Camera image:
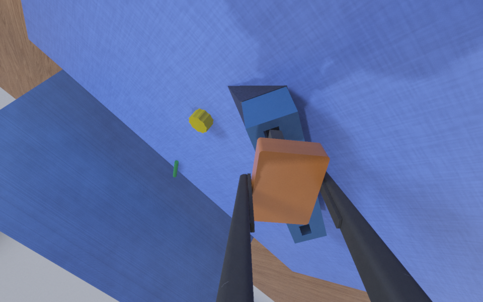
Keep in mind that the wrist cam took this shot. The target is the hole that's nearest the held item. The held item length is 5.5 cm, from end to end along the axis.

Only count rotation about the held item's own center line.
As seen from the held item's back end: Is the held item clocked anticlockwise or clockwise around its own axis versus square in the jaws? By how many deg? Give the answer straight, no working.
9° clockwise
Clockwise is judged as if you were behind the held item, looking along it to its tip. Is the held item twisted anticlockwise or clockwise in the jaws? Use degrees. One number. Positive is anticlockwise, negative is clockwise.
-9
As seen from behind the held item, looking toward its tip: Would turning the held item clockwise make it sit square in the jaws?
No
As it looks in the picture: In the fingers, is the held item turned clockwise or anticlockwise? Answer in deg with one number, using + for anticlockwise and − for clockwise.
-9
